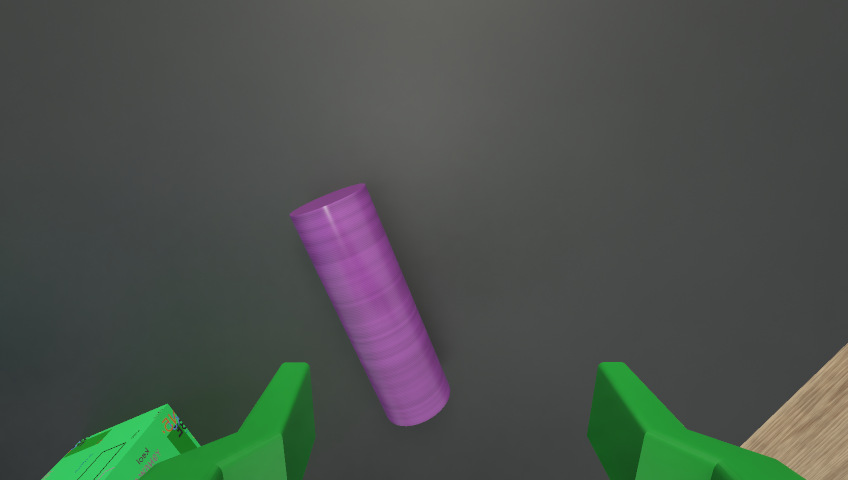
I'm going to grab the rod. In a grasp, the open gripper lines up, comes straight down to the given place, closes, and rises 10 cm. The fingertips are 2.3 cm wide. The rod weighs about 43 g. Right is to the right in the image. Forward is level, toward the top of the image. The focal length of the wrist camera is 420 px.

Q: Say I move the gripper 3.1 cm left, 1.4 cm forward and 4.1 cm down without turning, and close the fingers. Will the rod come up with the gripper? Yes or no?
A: No

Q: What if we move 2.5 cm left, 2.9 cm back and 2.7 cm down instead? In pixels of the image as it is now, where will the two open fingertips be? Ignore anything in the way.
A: (261, 422) and (473, 421)
